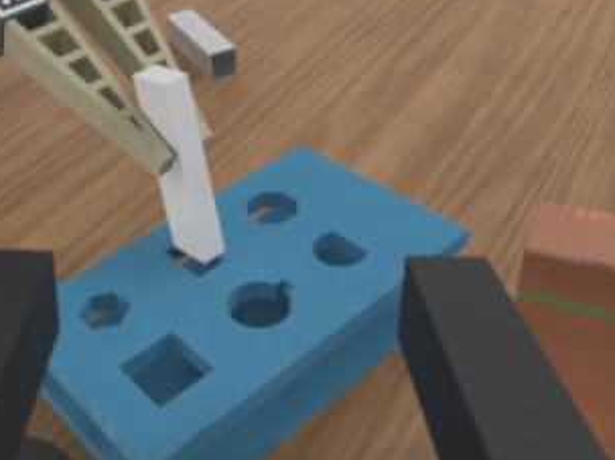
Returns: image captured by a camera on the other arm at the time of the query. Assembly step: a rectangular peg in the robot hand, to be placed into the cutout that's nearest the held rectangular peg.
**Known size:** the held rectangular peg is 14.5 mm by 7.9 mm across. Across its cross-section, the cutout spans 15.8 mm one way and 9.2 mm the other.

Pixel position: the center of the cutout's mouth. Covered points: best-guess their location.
[193, 255]

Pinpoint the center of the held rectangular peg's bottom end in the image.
[199, 248]

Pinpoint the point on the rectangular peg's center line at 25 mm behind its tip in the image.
[183, 177]

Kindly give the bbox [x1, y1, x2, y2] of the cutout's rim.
[165, 236, 222, 275]

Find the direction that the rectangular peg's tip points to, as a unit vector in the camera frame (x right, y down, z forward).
[0.21, 0.87, 0.45]

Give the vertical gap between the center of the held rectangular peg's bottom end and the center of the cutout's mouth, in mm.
1.2

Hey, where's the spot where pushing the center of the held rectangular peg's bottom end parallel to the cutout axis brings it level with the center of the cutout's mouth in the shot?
[199, 251]

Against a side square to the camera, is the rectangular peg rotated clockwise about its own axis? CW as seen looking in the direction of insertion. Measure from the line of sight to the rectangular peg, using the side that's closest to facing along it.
no

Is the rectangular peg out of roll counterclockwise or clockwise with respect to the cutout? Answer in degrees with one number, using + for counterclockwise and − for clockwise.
0

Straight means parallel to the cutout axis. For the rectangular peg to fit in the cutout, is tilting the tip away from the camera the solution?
Yes

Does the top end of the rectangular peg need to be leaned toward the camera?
Yes

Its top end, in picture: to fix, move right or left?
right

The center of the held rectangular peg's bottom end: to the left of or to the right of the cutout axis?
right

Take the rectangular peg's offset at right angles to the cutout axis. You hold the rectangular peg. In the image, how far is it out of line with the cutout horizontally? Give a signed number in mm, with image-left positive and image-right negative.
-2.1 mm

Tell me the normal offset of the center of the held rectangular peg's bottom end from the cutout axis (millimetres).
2.6
